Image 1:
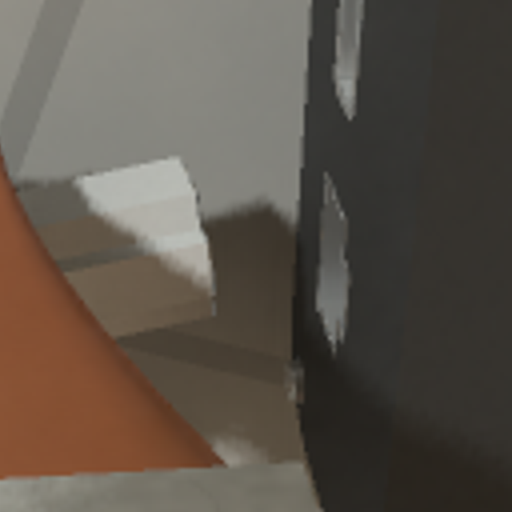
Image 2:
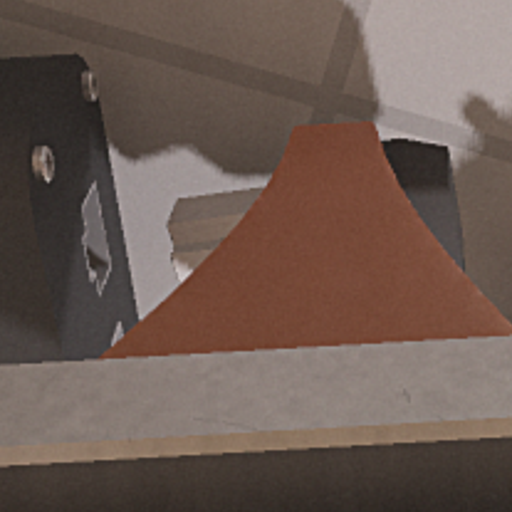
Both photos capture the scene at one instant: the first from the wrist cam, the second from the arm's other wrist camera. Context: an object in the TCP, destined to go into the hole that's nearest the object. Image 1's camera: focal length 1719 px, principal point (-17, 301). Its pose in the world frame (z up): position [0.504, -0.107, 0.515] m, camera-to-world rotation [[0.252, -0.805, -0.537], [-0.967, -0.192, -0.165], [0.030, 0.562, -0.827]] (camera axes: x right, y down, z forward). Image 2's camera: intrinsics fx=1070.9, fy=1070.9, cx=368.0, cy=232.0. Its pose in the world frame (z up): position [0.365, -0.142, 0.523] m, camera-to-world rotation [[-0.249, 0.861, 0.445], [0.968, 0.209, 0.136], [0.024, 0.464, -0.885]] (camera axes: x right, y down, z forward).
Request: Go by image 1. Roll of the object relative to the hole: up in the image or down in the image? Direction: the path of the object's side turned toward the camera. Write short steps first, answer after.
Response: Across its tip, its midline runs from (189, 173) to (206, 295)
Matched to the hole, that would run from (190, 175) to (205, 293)
So it's rolled about 3° up in the image
=> up
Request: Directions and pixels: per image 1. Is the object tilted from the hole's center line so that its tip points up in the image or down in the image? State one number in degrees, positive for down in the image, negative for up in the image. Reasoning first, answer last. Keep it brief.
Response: Tip at (198, 236)
10 mm back along its center line: (78, 261)
If it were straight, that would be at (76, 243)
The difference has a component of 18.8 px down in the image
At about 12.23 px/mm, that's 18.8 / 12.23 = 1.5 mm
Its rear end leans asin(1.5 / 10) = 9° that way, so its tip points up in the image
=> -9
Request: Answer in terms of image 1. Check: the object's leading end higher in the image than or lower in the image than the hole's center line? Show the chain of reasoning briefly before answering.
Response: Tip at (198, 236), hole at (331, 264)
Gap along the axis ≈ 10.8 mm
Pushed straight in, it lands at (330, 228)
Its miss has a component of 36.6 px up in the image
Scale that way ≈ 12.21 px/mm
Offset = 36.6 / 12.21 = 3.0 mm
=> higher
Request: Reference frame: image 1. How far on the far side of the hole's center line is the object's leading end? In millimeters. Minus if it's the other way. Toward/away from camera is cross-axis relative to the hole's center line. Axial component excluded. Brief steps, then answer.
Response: Image 1: tip at (198, 236), hole at (331, 264)
Image 2: tip at (182, 248), hole at (96, 238)
Let g be the gap along the axis, d the offset away from image 1's camera, and s the offset downward in image 1
s ≈ -3.0 mm
In image 1 it looks 10.5 mm out along the axis: 0.98 g + 0.2 d = 10.5
In image 2 it looks 2.0 mm across the axis (down is positive): -0.87 d - 0.5 s = 2.0
Solving: g = 10.8 mm, d = -0.6 mm
=> -0.6
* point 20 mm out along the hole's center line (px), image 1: (88, 279)
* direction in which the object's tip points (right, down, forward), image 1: [0.98, -0.21, 0.00]
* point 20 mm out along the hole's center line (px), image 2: (248, 229)
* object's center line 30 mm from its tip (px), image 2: (403, 219)
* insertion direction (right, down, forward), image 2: [-1.00, 0.06, 0.00]
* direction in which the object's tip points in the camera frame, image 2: [-0.98, 0.13, 0.14]
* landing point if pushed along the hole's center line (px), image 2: (102, 252)
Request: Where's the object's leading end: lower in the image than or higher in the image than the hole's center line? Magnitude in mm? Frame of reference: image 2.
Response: lower, 2.0 mm
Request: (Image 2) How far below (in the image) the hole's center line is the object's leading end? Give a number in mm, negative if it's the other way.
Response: 2.0
